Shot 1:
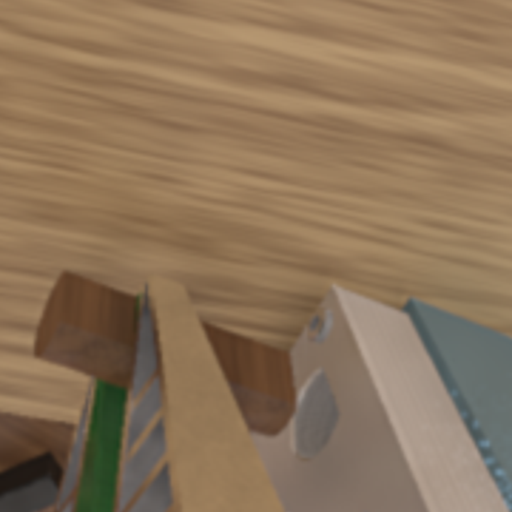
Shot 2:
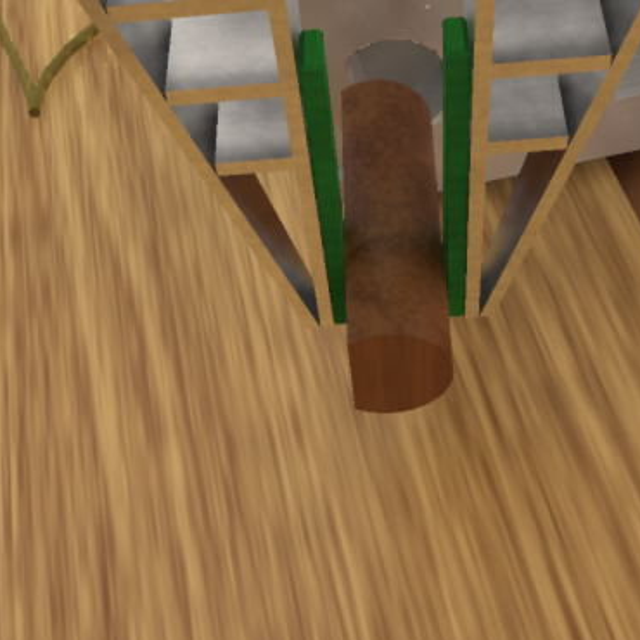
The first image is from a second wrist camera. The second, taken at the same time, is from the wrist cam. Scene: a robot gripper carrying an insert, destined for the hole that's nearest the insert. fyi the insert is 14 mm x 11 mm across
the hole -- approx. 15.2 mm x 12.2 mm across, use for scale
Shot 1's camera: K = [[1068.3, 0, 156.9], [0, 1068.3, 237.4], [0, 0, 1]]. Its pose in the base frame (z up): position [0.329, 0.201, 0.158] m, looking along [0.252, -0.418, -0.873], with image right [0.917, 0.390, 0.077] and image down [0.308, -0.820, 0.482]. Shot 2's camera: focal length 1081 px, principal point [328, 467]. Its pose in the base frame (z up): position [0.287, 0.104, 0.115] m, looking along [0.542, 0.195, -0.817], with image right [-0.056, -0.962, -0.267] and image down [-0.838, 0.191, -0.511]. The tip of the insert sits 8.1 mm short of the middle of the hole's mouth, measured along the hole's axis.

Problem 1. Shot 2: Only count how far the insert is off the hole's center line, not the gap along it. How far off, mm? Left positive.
2.4 mm
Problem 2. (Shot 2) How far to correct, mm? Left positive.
-2.4 mm
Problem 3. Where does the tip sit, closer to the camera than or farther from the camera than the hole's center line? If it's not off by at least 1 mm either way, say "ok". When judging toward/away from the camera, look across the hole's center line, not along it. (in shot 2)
closer
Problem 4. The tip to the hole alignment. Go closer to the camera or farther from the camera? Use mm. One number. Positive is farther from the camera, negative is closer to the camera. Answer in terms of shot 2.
1.5
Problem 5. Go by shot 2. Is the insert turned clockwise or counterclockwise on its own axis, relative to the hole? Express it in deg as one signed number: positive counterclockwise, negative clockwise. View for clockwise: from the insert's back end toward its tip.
-10
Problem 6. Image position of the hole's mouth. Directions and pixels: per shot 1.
[315, 412]
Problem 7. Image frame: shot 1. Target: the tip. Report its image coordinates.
[281, 394]
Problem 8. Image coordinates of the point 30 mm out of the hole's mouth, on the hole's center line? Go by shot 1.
[150, 354]
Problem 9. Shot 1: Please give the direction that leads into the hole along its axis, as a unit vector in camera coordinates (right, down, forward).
[0.90, 0.35, 0.27]
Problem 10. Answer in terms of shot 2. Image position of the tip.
[376, 125]
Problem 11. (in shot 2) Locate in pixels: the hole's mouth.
[393, 91]
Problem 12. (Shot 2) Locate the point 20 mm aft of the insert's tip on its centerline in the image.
[381, 242]
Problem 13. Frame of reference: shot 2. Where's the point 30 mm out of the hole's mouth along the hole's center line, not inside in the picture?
[403, 261]
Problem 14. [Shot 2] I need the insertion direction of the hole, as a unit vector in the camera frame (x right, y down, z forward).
[-0.01, -0.85, 0.53]
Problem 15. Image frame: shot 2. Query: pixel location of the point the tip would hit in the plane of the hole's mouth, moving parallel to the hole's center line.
[374, 84]
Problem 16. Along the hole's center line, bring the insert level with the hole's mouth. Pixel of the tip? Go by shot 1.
[324, 409]
